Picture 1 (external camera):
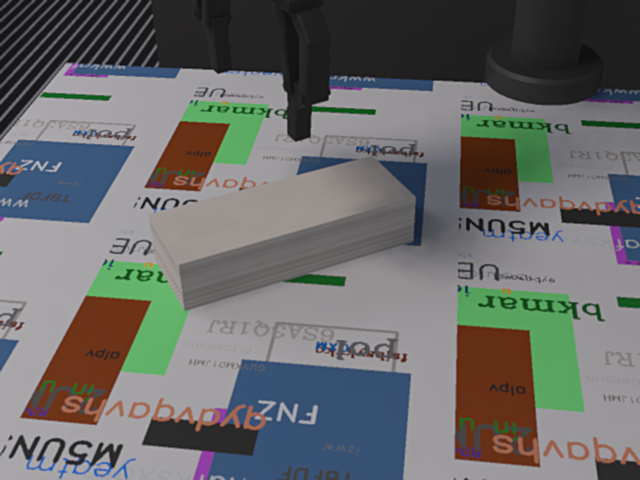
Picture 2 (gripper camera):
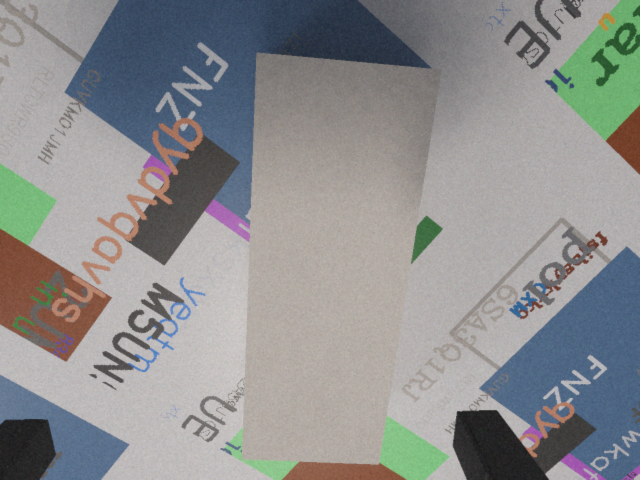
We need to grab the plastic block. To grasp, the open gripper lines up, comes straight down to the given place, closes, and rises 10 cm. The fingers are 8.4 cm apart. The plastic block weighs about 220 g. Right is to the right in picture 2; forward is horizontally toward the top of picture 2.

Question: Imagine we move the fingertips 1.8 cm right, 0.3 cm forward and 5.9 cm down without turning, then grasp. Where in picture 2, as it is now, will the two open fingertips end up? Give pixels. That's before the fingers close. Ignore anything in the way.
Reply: [200, 297] and [451, 294]

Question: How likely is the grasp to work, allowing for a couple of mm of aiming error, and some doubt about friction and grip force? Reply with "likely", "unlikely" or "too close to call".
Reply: too close to call
